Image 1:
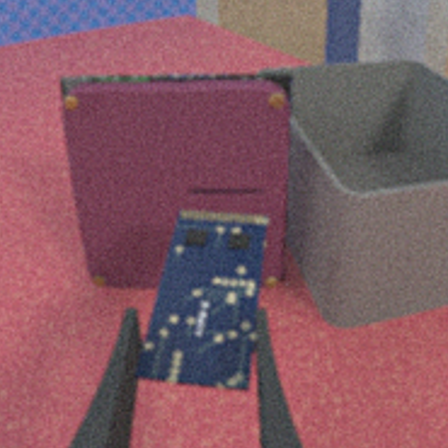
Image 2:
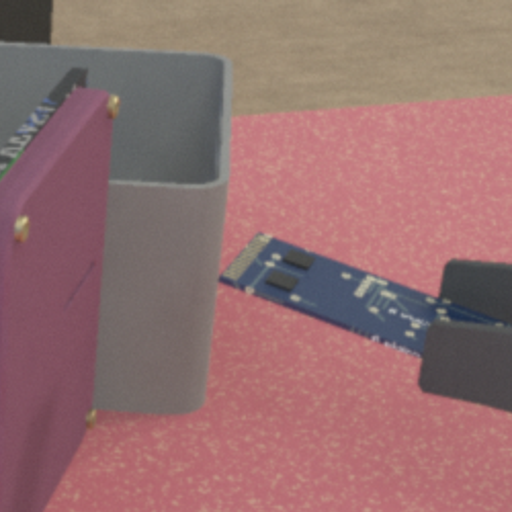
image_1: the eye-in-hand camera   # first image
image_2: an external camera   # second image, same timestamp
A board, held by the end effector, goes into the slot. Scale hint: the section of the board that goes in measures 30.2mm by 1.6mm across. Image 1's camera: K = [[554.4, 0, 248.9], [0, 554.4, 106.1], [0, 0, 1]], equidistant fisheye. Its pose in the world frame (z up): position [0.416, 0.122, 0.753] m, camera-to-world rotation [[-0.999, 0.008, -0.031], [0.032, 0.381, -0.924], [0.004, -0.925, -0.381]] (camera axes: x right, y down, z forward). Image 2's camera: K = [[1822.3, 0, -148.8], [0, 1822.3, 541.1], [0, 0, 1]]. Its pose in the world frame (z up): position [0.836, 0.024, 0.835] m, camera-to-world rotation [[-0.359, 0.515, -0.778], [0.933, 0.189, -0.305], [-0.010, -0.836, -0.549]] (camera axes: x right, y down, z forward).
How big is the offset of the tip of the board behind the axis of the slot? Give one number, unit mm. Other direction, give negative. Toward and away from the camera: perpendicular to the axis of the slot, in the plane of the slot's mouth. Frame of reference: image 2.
-6.5
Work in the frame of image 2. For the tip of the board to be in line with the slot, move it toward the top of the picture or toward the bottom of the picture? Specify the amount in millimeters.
Down, 13.0 mm
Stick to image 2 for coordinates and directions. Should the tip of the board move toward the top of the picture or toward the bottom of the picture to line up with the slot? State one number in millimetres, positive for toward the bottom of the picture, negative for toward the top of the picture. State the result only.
13.0
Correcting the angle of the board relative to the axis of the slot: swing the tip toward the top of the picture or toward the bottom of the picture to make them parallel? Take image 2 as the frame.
Down
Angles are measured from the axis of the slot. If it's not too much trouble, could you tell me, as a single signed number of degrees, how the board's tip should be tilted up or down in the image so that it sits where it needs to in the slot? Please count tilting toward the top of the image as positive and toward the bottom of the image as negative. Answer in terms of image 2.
-12°
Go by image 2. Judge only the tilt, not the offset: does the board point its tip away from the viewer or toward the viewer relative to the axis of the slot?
Away
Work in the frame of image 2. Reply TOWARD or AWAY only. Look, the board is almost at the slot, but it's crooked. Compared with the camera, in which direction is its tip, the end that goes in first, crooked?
AWAY
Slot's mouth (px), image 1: [225, 191]
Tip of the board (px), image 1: [223, 214]
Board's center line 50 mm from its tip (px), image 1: [200, 335]
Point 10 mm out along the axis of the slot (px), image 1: [225, 204]
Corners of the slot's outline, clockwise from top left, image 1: [188, 189], [262, 188], [262, 193], [188, 193]
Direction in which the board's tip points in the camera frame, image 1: [0.09, -0.53, 0.84]
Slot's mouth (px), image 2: [79, 286]
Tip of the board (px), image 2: [238, 256]
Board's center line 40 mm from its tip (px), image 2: [394, 314]
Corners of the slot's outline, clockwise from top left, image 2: [95, 258], [94, 266], [63, 315], [63, 307]
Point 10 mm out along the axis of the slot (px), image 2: [118, 291]
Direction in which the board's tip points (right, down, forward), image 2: [-0.87, -0.39, 0.30]
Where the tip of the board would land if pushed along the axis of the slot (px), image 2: [82, 234]
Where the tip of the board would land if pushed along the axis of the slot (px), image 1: [224, 160]
